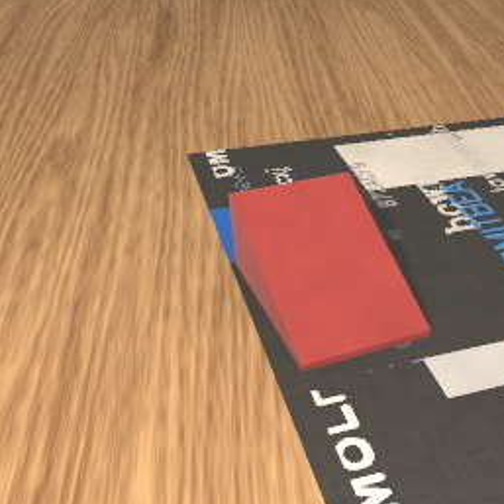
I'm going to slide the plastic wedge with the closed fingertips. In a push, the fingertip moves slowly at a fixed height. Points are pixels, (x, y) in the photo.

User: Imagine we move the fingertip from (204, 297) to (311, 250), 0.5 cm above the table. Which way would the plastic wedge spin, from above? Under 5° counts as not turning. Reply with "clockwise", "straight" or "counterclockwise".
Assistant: clockwise
